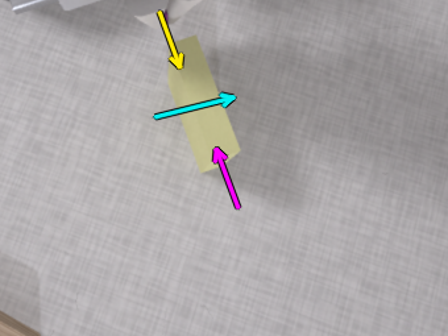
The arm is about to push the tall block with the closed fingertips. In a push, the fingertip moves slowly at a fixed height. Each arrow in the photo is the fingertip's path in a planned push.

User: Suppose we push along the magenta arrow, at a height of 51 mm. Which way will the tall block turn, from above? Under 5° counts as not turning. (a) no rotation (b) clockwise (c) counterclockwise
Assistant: a
